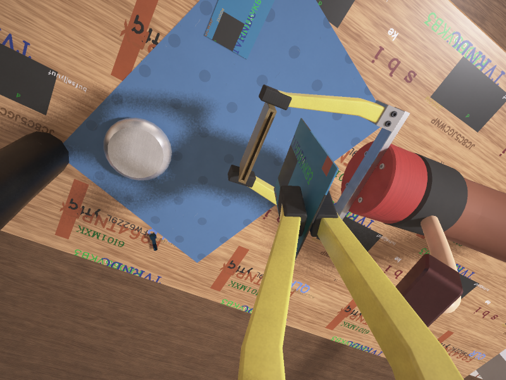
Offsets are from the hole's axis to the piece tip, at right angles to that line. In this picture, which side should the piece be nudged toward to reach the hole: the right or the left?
It should be nudged toward the left.
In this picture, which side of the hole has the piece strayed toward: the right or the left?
It has strayed toward the right.
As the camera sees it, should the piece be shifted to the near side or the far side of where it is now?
the near side
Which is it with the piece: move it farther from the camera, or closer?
Move it closer to the camera, 6.1 mm.
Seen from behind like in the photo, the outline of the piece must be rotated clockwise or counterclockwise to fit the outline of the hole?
clockwise
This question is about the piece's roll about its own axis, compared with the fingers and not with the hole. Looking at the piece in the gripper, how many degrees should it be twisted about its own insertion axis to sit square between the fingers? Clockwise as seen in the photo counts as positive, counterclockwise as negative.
-14°
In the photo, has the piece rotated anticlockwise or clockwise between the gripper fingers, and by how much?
It has rotated 14° clockwise between the fingers.
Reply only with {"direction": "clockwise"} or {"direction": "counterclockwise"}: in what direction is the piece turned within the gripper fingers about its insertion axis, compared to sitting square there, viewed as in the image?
{"direction": "clockwise"}
